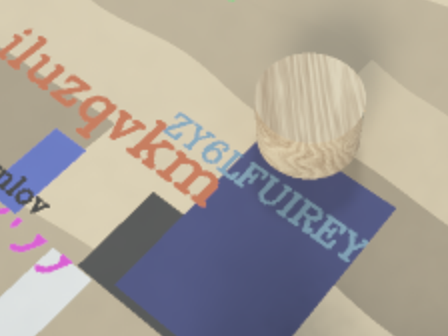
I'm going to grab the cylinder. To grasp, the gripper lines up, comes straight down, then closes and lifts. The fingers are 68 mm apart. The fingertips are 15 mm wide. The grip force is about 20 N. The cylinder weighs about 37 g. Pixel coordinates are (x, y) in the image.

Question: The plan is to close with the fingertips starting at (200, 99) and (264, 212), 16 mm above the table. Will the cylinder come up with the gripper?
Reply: No
